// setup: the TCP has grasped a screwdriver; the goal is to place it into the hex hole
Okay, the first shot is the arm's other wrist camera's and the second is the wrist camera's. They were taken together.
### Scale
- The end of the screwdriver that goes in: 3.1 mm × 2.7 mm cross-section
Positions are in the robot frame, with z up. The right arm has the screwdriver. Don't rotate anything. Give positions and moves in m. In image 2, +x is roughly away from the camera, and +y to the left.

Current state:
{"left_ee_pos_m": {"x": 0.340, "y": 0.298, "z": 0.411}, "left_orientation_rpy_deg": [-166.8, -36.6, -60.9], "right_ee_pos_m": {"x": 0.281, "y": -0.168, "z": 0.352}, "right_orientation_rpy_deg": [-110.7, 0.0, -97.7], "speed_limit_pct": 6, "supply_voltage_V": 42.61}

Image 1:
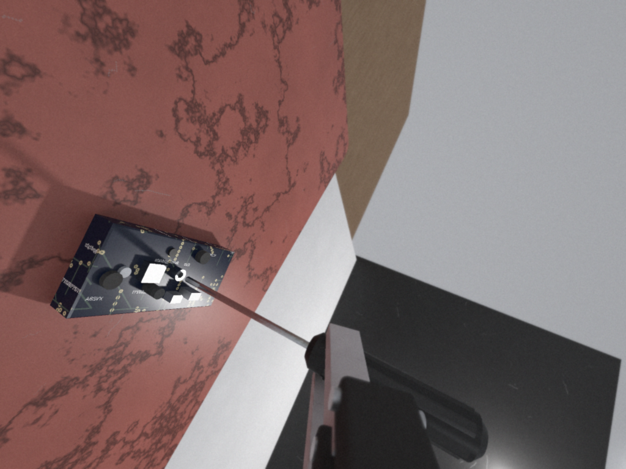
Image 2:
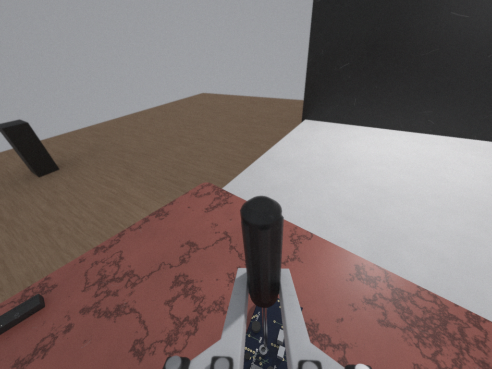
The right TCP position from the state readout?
{"x": 0.281, "y": -0.168, "z": 0.352}
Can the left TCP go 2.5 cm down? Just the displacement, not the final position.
{"x": 0.000, "y": 0.000, "z": -0.025}
